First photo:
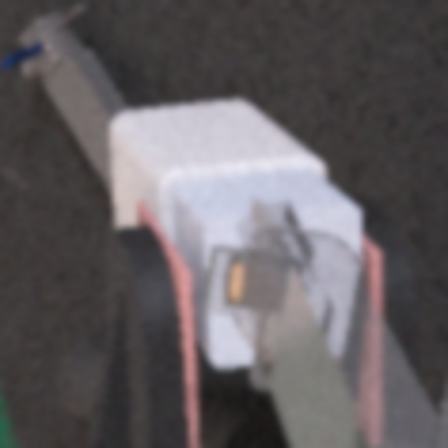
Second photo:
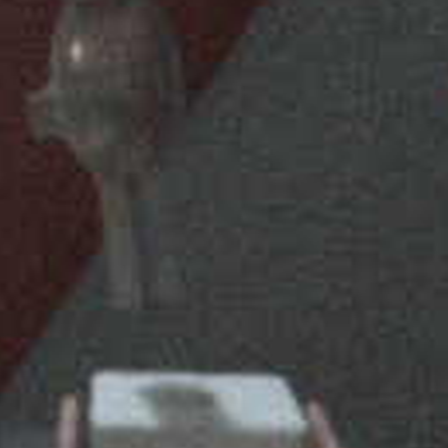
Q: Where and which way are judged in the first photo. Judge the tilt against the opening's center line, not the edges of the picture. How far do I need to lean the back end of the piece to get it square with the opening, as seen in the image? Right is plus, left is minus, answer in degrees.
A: 10°
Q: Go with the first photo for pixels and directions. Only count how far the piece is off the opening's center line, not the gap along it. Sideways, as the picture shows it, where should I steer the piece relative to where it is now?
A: Further right
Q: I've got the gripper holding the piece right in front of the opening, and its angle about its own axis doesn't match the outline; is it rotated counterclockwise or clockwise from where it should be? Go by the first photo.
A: It's rotated 12° clockwise from where it should be.
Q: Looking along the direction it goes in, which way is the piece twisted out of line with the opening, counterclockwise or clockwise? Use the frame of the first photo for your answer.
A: It's twisted 12° clockwise out of line.
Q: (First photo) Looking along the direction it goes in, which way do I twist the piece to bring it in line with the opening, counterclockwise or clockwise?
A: Twist it 12° counterclockwise.
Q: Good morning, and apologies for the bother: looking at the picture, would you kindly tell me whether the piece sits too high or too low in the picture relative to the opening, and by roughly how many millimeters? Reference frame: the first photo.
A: Too high, by 11 mm
